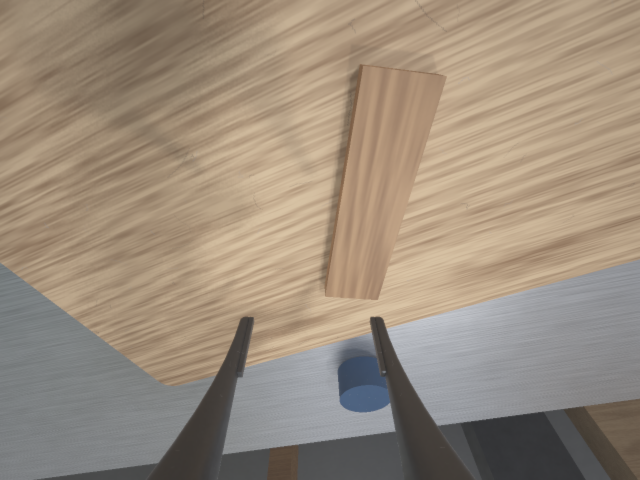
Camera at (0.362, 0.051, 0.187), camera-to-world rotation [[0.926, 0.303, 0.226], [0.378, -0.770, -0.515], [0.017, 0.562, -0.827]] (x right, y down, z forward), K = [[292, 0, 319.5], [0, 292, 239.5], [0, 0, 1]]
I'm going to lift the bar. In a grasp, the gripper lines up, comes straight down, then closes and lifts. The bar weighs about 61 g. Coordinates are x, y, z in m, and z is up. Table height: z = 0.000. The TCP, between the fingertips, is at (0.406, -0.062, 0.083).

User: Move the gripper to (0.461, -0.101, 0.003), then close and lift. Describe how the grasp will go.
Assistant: It slips out as the fingers close.
